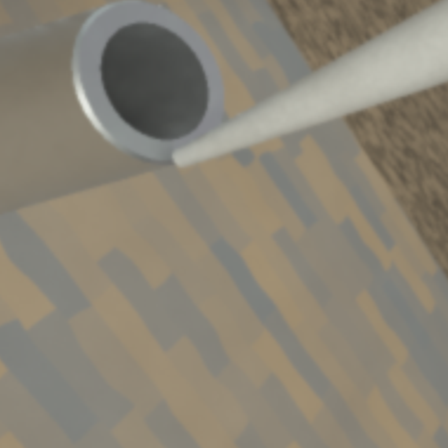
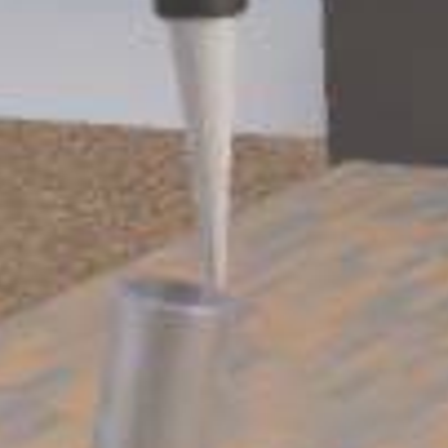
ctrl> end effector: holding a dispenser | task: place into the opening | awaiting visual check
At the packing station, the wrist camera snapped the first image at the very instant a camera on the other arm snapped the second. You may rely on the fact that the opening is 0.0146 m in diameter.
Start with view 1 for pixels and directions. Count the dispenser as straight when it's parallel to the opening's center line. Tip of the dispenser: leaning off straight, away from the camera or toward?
Toward
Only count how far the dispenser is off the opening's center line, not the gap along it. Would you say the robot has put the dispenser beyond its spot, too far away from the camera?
No
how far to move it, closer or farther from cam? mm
farther, 1.5 mm
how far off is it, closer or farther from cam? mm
closer, 1.5 mm
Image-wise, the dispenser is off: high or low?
Low
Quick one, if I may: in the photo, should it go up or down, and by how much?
Up, 9.6 mm
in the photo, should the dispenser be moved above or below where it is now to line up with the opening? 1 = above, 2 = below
1
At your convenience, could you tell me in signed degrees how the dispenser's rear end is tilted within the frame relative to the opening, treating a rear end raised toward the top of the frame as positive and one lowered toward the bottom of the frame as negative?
+7°
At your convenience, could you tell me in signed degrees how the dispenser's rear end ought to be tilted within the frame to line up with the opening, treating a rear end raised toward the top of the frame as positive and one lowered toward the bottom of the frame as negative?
-7°
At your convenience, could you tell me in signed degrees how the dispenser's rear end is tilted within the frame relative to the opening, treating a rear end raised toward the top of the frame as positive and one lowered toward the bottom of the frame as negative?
+7°
